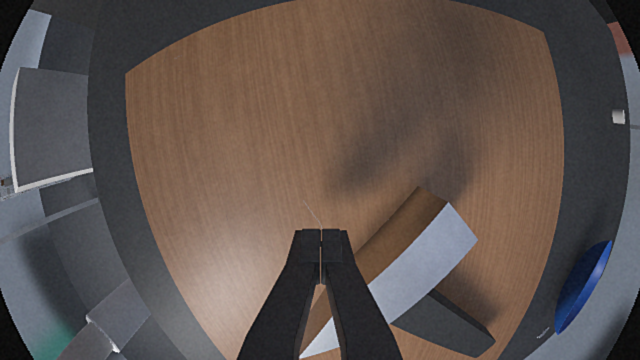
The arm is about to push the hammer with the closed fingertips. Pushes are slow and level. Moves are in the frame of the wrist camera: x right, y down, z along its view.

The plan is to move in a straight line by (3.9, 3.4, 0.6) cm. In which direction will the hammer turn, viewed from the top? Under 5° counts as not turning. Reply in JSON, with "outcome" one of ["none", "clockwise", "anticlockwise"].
{"outcome": "none"}

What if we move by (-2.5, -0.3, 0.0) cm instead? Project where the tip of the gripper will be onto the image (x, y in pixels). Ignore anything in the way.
(263, 233)

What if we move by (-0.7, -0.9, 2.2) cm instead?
(307, 214)

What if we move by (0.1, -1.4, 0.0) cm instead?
(322, 209)

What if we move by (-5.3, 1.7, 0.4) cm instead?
(217, 265)
